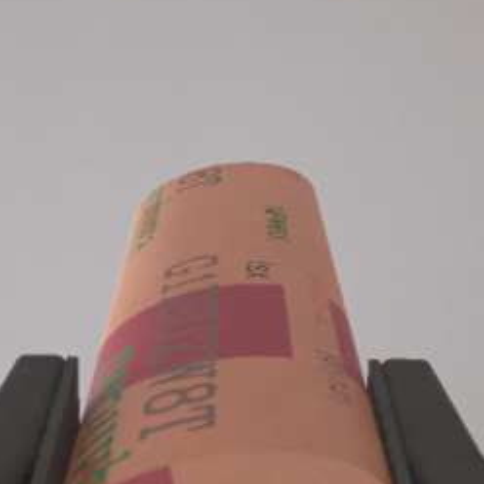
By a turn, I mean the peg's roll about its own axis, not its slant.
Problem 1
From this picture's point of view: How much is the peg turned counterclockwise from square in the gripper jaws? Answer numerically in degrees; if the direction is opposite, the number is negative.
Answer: 11
